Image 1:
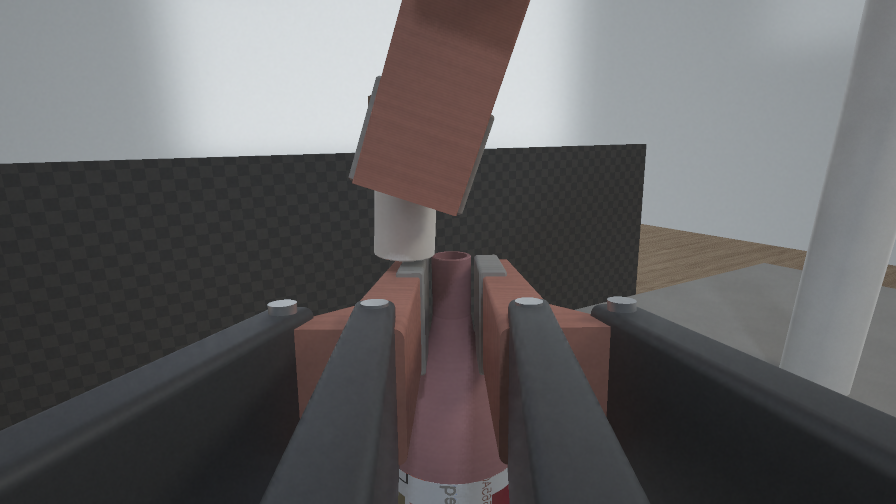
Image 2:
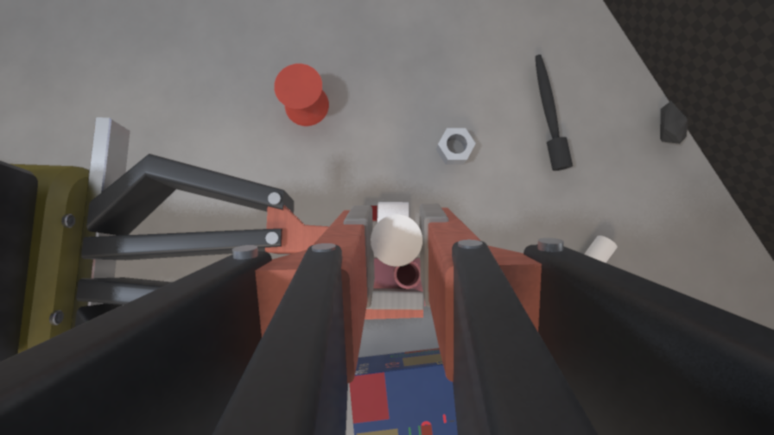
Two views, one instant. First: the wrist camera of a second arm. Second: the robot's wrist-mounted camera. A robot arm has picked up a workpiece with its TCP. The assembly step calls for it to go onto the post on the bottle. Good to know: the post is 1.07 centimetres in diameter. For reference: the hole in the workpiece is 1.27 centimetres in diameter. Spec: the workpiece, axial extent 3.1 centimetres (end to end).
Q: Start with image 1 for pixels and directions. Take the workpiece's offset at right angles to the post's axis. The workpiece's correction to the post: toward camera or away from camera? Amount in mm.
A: Away from camera, 3.9 mm.

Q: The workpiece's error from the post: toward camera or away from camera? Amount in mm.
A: Toward camera, 3.9 mm.

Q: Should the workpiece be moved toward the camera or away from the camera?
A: away from the camera

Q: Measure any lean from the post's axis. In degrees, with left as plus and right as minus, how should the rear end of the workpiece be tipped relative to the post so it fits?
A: +3°

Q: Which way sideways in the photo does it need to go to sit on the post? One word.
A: right

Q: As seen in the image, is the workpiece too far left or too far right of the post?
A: Too far left

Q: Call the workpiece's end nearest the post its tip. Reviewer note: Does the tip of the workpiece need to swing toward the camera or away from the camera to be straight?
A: The tip needs to swing 2° toward the camera.
